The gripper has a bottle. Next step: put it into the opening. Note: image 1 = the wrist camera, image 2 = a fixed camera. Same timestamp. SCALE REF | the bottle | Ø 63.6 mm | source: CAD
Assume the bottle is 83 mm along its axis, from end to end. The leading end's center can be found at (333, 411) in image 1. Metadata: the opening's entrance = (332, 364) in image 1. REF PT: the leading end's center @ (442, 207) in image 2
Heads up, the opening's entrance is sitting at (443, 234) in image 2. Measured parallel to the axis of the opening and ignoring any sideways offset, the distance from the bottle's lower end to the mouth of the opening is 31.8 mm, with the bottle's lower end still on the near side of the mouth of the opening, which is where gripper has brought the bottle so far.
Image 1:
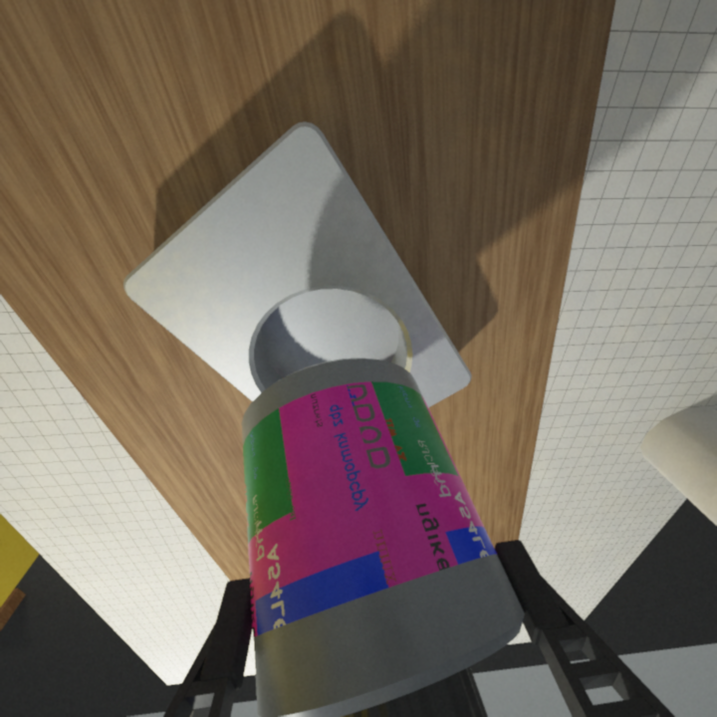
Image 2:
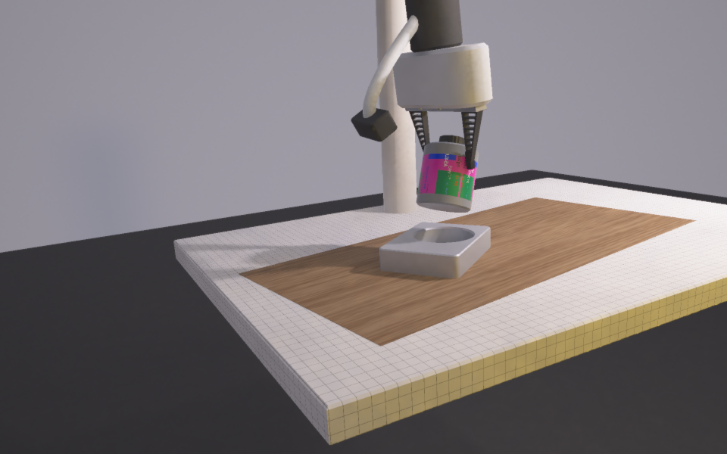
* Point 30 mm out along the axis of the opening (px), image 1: (333, 407)
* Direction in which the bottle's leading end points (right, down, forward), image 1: [-0.27, -0.76, 0.60]
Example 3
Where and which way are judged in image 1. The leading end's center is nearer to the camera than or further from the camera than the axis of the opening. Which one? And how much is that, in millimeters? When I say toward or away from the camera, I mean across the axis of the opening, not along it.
0.0 mm
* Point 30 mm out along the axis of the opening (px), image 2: (442, 209)
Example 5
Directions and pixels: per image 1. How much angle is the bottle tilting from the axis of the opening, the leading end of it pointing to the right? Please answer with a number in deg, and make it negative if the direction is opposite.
-11
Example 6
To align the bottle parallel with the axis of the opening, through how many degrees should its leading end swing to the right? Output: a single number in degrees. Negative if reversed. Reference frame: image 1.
11
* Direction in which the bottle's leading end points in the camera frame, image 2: [-0.16, 0.98, -0.08]
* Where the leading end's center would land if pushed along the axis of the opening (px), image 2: (443, 234)
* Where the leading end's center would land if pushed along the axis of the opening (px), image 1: (331, 364)
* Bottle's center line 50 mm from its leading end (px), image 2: (449, 165)
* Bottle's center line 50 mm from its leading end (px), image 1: (373, 567)
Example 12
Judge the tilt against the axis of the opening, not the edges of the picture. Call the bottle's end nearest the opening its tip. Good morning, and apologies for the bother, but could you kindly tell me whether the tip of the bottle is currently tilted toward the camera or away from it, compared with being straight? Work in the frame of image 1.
Toward
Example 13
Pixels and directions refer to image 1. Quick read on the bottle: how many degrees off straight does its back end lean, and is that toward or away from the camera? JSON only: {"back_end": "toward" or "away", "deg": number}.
{"back_end": "away", "deg": 20}
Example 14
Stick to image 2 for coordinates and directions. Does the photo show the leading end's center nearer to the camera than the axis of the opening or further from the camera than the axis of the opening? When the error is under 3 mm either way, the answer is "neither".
neither
